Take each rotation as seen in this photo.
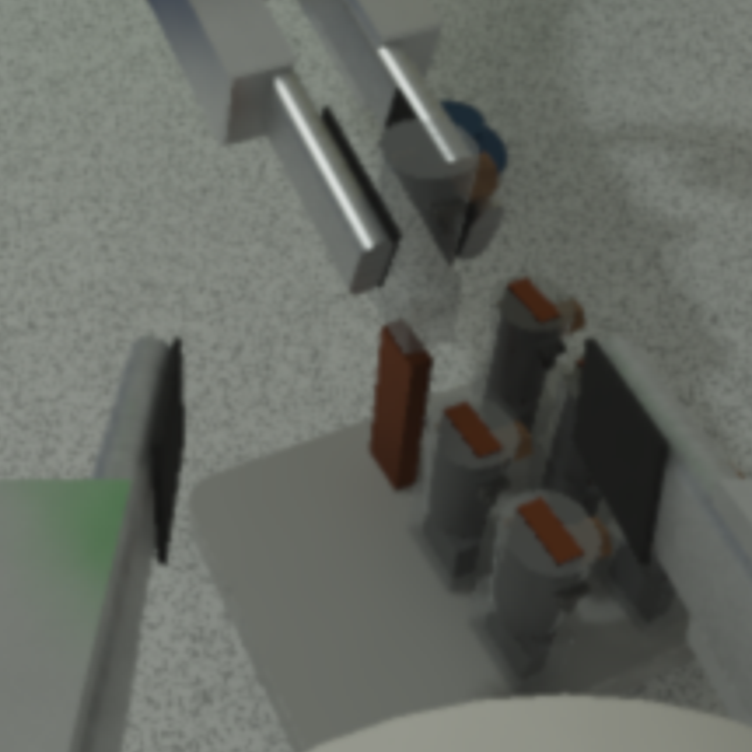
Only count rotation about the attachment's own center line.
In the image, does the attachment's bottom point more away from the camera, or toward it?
away
